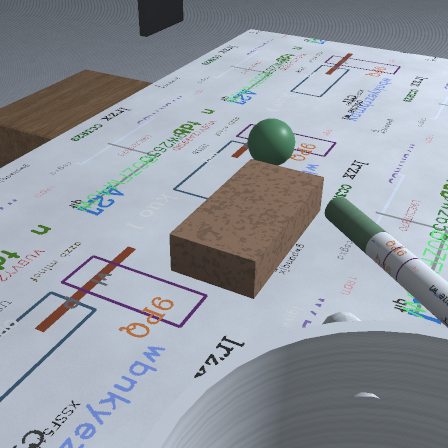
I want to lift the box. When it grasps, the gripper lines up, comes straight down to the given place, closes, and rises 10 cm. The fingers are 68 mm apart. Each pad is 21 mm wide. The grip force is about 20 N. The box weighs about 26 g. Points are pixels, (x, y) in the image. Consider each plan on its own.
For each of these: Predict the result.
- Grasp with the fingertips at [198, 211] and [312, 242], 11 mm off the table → It's held firmly, and lifts cleanly.
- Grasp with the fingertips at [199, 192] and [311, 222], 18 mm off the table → It's held firmly, and lifts cleanly.
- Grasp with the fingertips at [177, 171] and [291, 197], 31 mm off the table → The fingers miss it, and close on air.
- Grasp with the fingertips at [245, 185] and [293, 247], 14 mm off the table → A finger hits the box on the way in.
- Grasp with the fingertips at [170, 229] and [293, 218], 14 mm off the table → A finger hits the box on the way in.
